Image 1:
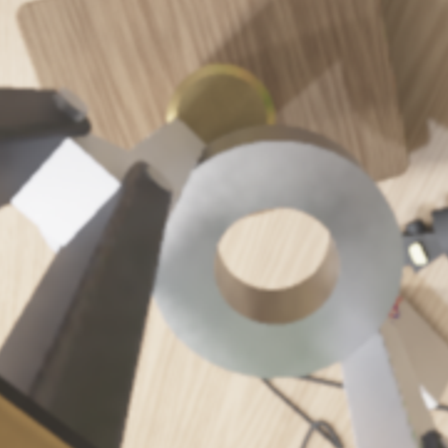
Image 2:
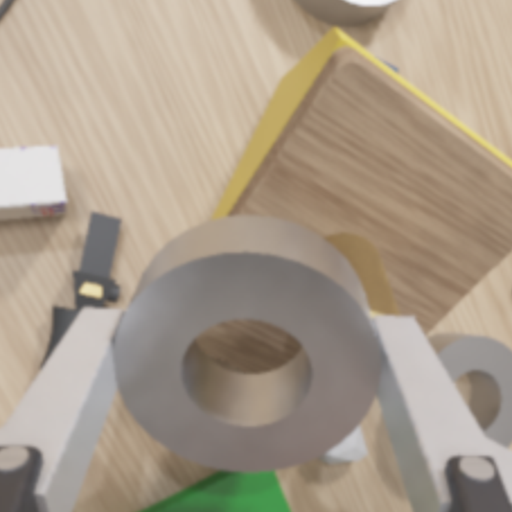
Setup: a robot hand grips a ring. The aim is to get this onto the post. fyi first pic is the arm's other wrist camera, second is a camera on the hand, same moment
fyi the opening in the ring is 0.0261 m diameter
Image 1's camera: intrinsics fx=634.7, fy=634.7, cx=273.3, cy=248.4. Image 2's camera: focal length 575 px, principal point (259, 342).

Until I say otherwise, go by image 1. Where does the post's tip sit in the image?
(221, 120)
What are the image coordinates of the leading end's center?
(273, 237)
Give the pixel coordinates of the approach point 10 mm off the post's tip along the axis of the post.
(221, 125)
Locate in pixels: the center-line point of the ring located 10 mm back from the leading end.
(275, 253)
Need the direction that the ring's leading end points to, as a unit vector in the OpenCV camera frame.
[-0.04, -0.36, 0.93]
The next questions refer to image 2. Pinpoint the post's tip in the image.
(360, 358)
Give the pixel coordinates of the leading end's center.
(250, 327)
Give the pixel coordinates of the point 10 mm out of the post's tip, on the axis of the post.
(365, 385)
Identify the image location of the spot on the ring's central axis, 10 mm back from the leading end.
(248, 351)
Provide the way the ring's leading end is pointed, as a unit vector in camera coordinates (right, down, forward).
[0.03, -0.54, 0.84]
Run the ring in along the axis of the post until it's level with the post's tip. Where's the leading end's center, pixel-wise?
(250, 318)
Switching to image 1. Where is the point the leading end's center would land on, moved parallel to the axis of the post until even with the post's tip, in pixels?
(272, 233)
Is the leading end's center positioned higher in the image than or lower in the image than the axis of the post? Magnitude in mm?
26.8 mm lower
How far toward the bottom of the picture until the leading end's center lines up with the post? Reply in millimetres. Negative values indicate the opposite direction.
-26.8
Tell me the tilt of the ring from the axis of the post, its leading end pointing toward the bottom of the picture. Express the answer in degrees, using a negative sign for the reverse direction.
-4
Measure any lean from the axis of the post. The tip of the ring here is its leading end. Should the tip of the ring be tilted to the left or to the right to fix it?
The tip should be tilted to the left.
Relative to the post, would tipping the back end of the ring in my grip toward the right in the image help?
Yes
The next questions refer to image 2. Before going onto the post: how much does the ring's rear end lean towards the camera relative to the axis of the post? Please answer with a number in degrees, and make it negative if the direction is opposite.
5
